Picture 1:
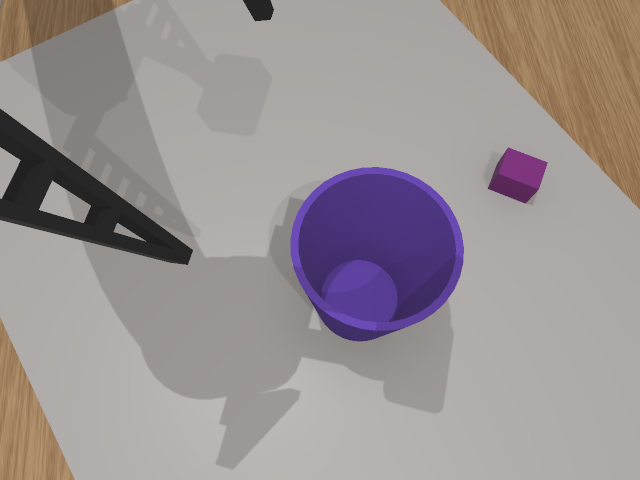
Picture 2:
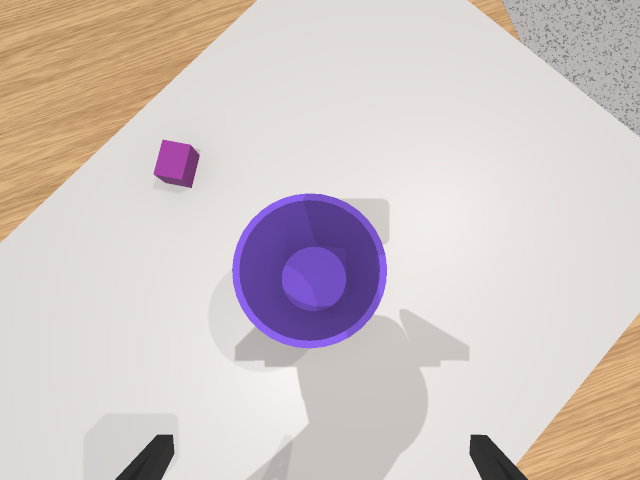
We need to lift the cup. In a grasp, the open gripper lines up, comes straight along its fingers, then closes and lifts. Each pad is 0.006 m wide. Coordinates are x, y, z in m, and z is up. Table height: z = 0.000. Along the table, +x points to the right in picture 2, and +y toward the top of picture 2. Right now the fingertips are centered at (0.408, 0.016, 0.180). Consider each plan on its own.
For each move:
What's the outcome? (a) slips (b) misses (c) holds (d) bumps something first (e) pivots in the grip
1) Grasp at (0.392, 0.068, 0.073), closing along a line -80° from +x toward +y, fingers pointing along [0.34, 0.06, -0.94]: c
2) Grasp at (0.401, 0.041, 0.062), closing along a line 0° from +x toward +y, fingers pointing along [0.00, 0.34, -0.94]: a
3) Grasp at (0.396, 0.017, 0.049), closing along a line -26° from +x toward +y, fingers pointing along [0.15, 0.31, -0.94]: b
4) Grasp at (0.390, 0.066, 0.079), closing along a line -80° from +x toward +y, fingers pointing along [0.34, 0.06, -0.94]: c
